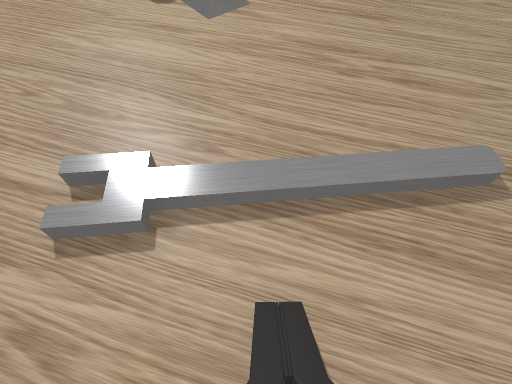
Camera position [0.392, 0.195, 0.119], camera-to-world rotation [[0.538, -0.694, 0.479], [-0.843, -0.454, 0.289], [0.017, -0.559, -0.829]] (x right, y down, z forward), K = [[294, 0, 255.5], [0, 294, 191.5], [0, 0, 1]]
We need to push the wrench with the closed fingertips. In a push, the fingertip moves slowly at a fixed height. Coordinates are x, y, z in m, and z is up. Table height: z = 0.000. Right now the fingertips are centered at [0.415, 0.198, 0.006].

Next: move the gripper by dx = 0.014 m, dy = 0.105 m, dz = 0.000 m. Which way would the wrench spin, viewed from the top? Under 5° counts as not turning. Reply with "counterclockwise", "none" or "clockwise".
clockwise

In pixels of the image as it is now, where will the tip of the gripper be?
[104, 168]

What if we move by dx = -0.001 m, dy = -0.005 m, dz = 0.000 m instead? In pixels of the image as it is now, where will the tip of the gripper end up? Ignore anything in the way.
[289, 328]
